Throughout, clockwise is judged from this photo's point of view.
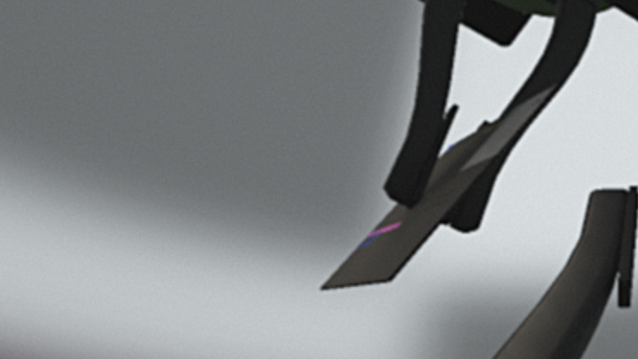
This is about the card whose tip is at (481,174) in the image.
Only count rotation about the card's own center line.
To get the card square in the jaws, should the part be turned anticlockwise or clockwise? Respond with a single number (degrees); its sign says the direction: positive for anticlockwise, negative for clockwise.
16

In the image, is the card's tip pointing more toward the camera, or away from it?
Toward

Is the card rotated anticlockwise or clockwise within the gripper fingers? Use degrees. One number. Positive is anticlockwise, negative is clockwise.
-16
